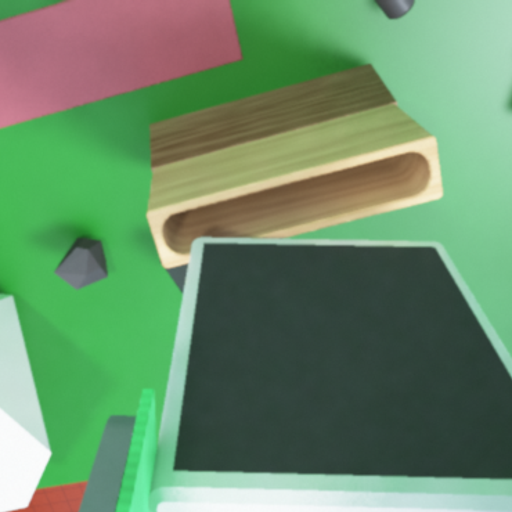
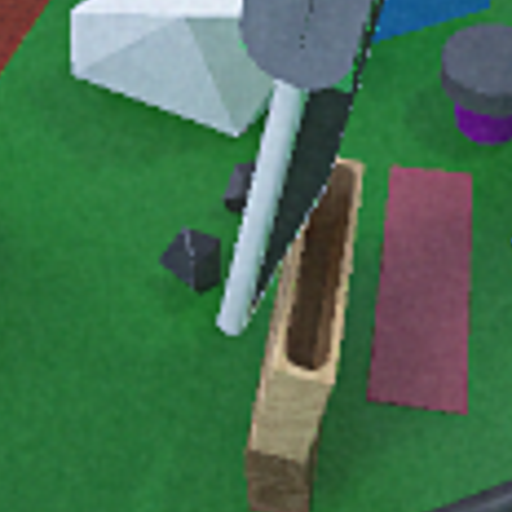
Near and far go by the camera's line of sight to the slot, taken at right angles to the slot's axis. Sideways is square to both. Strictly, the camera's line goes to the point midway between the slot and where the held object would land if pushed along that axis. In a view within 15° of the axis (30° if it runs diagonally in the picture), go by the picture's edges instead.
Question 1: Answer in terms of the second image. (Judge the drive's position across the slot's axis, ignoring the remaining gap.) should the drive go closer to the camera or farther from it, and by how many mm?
farther from the camera, 4 mm

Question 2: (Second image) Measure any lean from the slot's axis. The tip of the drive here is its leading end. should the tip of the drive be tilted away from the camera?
yes

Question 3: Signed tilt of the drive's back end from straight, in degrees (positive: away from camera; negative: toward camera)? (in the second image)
+4°

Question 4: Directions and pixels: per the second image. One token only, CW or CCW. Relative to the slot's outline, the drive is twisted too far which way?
CW

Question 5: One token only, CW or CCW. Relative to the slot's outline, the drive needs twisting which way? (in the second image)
CCW

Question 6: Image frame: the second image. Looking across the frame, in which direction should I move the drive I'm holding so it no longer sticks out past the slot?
To the right.

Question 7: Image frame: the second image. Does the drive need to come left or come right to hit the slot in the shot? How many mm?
Right, 12 mm
